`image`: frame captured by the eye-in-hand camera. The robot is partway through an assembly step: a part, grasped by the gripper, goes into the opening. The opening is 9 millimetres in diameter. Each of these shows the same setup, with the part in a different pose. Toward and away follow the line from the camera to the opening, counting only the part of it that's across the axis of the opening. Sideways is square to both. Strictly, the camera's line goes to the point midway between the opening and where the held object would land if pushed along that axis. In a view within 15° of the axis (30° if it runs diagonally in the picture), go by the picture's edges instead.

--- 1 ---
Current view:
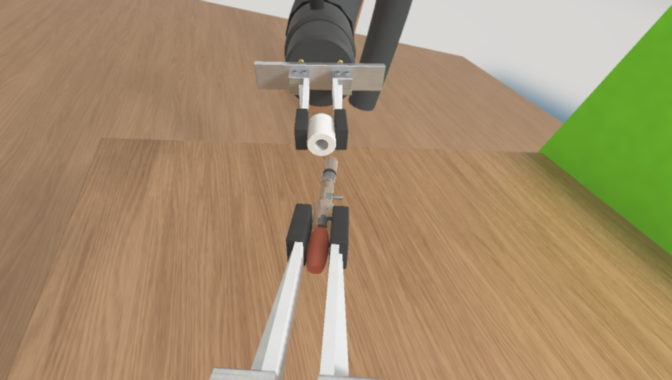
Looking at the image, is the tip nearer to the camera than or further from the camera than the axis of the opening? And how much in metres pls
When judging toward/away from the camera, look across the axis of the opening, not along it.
Further, 0.0042 m
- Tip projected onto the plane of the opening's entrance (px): (330, 150)

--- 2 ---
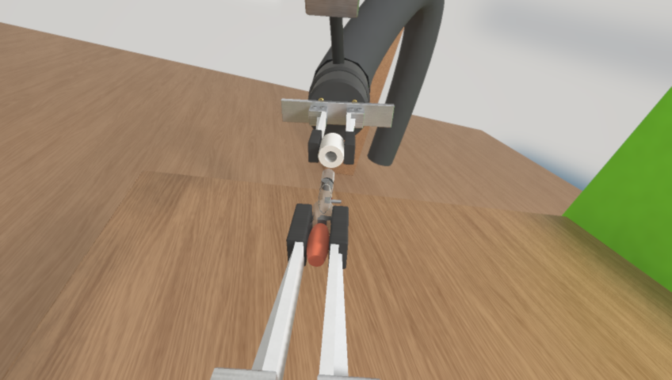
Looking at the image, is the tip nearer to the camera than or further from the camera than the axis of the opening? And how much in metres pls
0.0000 m
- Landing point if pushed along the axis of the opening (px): (330, 156)

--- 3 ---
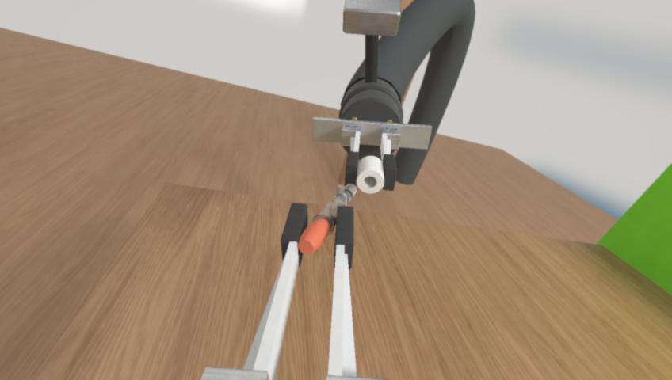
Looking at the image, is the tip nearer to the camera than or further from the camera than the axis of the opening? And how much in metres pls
Further, 0.0028 m
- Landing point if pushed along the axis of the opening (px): (351, 184)

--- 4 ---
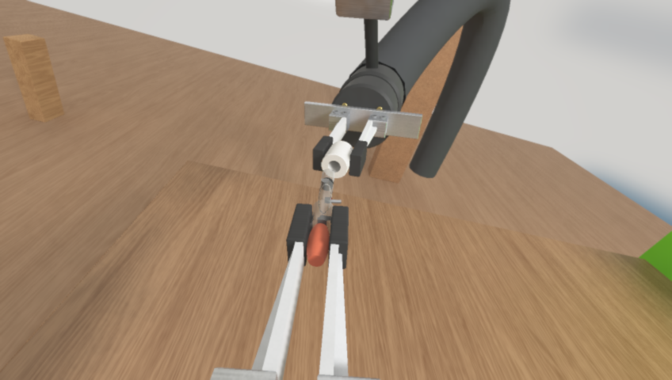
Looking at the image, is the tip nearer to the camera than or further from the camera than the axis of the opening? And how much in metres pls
Further, 0.0010 m
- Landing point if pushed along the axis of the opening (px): (332, 166)

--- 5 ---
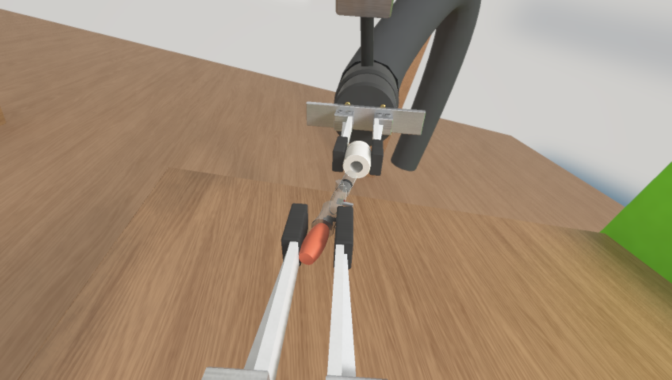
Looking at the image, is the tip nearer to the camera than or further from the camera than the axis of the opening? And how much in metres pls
Further, 0.0007 m
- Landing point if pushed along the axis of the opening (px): (352, 167)

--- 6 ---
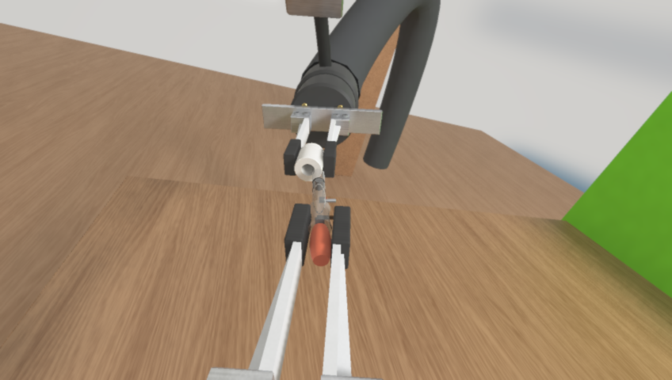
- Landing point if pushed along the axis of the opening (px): (318, 170)

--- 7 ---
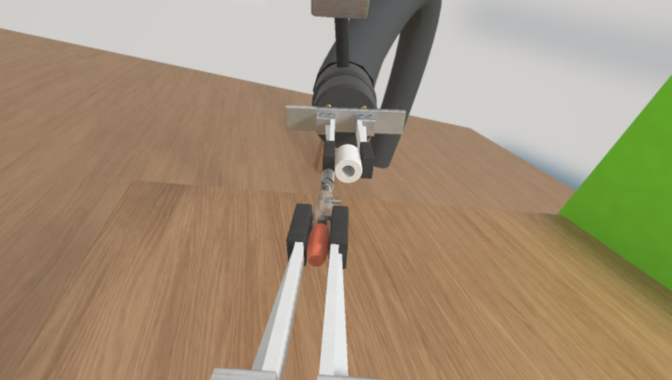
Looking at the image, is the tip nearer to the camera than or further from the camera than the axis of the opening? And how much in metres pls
Nearer, 0.0008 m
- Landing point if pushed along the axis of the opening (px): (328, 170)

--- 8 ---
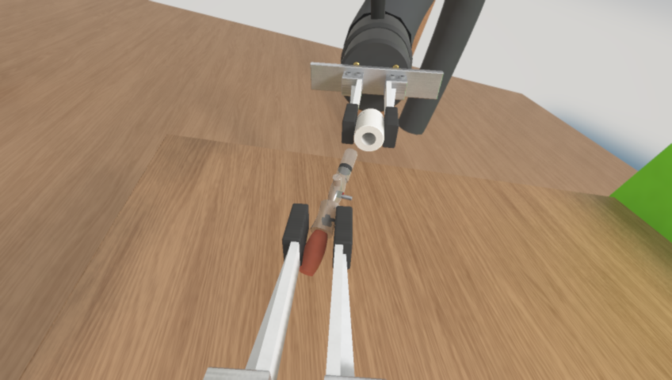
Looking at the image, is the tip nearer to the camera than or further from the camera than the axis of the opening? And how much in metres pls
Further, 0.0047 m
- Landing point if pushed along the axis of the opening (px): (352, 143)
